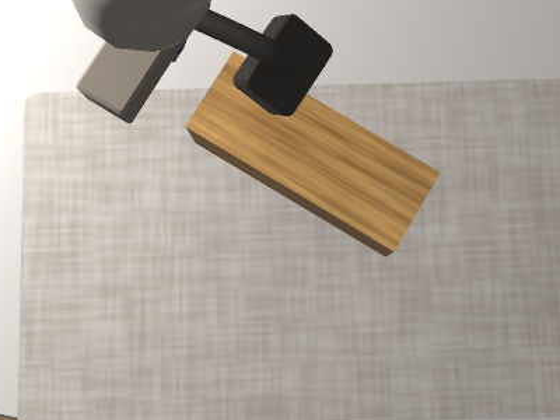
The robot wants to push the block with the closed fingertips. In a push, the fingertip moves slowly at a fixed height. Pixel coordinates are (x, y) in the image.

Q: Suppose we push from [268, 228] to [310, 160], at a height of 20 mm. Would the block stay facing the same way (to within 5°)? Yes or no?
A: Yes
